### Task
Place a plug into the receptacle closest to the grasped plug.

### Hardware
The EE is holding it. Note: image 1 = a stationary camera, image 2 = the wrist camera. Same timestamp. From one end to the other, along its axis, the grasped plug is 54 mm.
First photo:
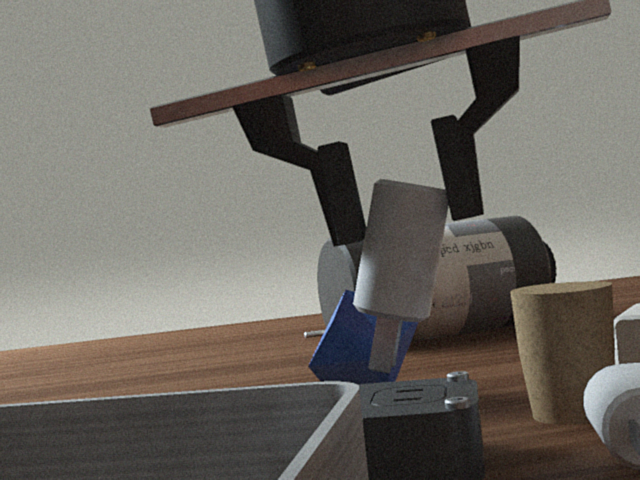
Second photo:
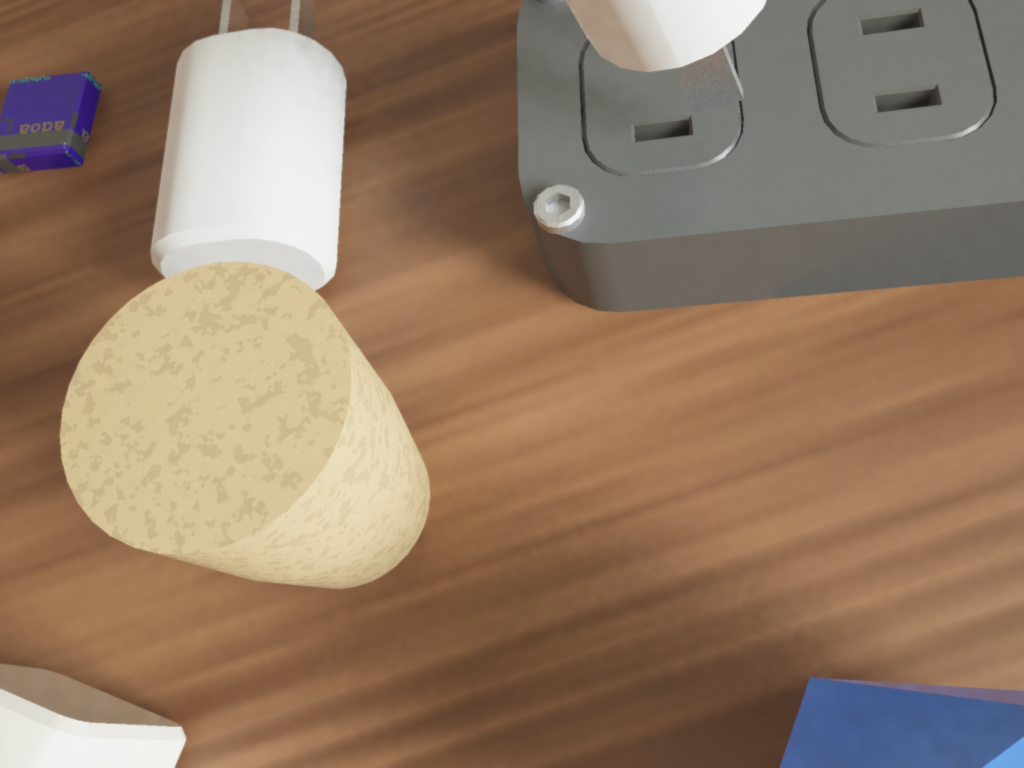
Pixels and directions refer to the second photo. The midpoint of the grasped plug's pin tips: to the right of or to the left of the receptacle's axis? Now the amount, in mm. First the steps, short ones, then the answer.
Leading end at (715, 61), receptacle at (658, 90)
Gap along the axis ≈ 7.8 mm
Pushed straight in, it lands at (714, 101)
Its miss has a component of 56.3 px to the right
Scale that way ≈ 7.5 px/mm
Offset = 56.3 / 7.5 = 7.5 mm
Answer: right, 7.5 mm
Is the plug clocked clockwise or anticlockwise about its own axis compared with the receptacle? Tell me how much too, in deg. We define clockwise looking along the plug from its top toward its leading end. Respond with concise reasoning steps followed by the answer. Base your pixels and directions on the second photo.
Across its leading end, its midline runs from (691, 68) to (740, 54)
Matched to the receptacle, that would run from (691, 69) to (740, 53)
So it's rolled about 2° clockwise
Answer: clockwise, 2 degrees
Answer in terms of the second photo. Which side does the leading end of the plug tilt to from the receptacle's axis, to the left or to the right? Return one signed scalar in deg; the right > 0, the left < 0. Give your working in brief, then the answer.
Leading end at (715, 61)
10 mm back along its center line: (694, 9)
If it were straight, that would be at (717, 3)
The difference has a component of 23.1 px to the left
At about 8.74 px/mm, that's 23.1 / 8.74 = 2.6 mm
Its top leans asin(2.6 / 10) = 15° that way, so its leading end points to the right
Answer: 15
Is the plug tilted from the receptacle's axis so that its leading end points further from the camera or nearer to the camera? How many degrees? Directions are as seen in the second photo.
further, 2 degrees
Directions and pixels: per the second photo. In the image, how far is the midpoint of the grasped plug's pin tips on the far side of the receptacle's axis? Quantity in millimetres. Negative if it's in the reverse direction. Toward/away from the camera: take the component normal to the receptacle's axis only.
-2.6
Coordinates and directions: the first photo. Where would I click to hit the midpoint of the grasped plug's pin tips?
(381, 368)
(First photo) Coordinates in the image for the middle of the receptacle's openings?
(409, 394)
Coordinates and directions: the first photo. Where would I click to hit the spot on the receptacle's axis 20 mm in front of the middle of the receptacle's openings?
(402, 326)
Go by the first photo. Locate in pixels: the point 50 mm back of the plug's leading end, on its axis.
(410, 199)
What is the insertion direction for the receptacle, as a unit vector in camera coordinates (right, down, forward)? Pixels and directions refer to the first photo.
[0.10, 0.99, 0.03]
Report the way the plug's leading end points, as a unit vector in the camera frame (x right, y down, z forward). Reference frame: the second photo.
[0.44, 0.32, 0.84]
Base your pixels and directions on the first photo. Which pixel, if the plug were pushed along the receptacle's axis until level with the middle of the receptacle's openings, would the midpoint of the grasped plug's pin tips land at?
(384, 394)
